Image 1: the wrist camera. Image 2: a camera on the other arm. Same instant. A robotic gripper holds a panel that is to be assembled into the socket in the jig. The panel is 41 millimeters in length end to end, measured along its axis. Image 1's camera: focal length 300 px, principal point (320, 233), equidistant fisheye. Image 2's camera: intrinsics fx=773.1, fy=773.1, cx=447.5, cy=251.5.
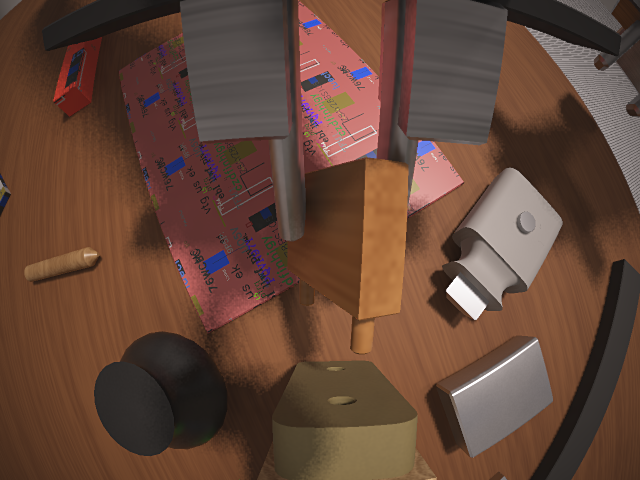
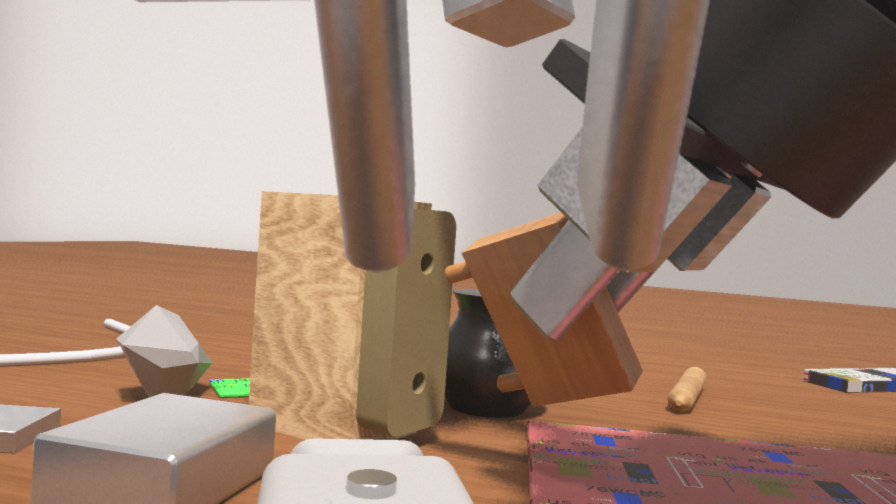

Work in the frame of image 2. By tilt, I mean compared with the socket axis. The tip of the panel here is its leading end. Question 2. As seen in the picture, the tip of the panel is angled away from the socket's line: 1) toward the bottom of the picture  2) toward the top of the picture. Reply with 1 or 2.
1
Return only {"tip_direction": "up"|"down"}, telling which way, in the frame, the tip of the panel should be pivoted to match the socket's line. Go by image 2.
{"tip_direction": "up"}
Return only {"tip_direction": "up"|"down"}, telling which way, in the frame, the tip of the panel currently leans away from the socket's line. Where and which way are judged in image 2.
{"tip_direction": "down"}
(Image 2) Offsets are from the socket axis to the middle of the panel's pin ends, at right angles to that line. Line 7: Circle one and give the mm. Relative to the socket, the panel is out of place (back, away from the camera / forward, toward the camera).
Back, away from the camera, 2.5 mm
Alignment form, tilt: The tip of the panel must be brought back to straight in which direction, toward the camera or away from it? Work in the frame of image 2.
The tip must be brought back 6° toward the camera.
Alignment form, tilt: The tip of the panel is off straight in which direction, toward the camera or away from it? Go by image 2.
The tip is off straight by 6° away from the camera.
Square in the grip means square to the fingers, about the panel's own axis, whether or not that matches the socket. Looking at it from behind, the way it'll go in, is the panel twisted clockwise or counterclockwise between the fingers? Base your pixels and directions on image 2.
counterclockwise
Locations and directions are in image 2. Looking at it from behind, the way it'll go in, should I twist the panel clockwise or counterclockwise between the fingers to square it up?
clockwise
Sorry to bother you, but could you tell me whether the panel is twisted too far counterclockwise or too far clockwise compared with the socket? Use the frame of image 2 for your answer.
Counterclockwise
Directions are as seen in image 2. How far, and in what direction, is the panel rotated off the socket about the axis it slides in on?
23 degrees counterclockwise
